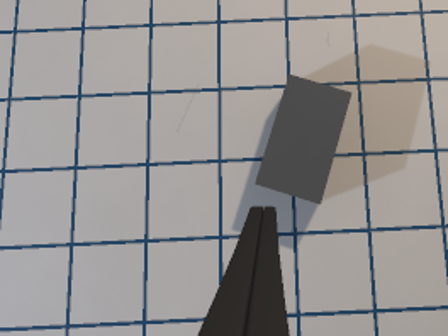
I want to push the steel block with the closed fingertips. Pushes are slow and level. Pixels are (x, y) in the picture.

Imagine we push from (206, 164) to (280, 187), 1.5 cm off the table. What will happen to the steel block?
It slides, and turns counterclockwise by about 20° (seen from above).
